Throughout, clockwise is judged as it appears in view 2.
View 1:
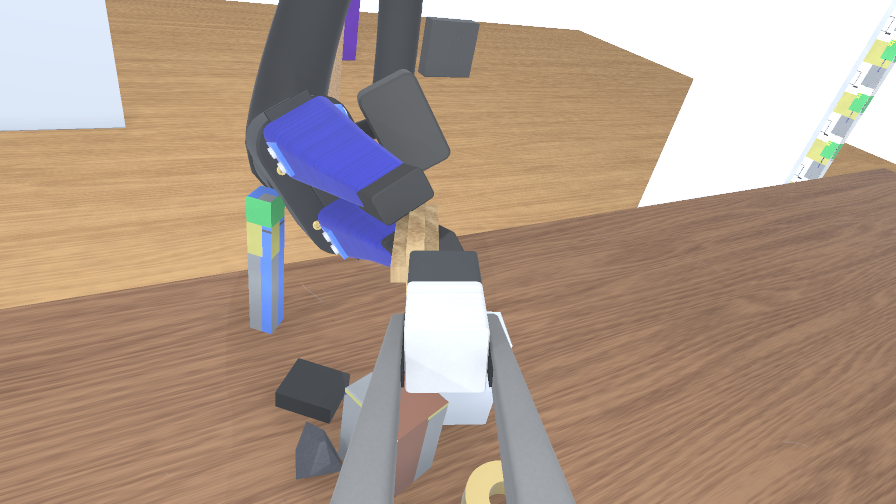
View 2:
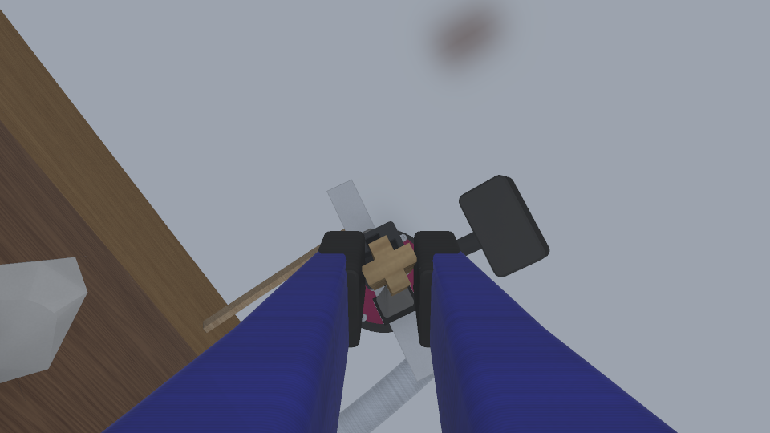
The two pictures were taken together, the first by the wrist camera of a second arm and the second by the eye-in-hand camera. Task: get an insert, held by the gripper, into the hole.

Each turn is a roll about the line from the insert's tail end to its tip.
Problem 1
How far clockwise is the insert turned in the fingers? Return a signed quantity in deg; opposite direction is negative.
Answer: -27

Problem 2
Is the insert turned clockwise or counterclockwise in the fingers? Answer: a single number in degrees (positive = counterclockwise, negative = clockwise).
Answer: 27

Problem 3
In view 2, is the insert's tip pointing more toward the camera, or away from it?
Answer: away

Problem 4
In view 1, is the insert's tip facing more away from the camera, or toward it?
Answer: toward
